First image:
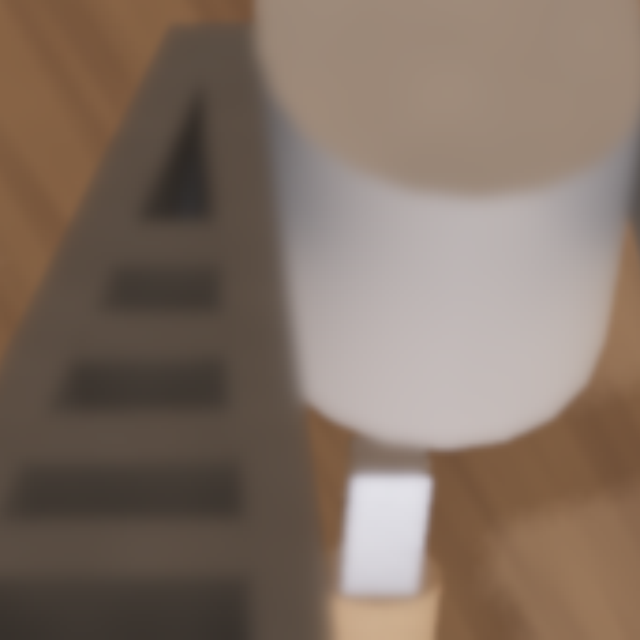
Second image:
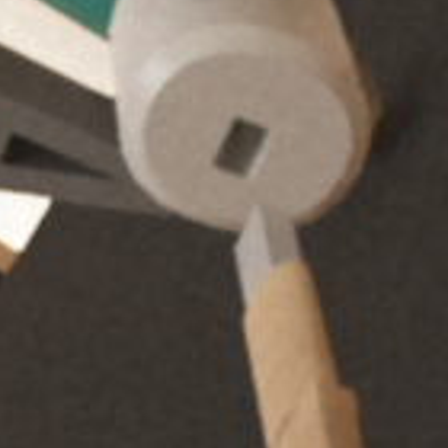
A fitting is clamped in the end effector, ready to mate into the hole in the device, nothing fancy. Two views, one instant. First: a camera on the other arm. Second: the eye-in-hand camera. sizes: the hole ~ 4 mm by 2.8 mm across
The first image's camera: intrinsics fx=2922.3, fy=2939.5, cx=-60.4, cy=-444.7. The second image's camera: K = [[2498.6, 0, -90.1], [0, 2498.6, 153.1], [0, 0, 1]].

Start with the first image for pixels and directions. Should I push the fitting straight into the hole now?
Yes. It's lined up and straight, so guide it straight in.
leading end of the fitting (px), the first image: (389, 456)
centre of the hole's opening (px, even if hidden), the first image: (402, 291)
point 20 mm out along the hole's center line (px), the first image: (374, 548)
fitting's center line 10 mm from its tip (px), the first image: (376, 576)
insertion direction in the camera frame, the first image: [-0.04, -0.77, -0.64]
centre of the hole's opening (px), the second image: (242, 148)
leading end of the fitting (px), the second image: (262, 229)
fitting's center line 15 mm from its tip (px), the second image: (287, 347)
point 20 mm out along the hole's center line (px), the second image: (272, 289)
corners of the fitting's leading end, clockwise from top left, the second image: (257, 201), (290, 212), (267, 258), (234, 246)
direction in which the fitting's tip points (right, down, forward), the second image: [0.03, -0.43, 0.90]
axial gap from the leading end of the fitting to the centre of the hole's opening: 12.5 mm
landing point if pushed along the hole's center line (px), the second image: (244, 146)
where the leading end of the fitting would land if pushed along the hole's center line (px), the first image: (407, 290)
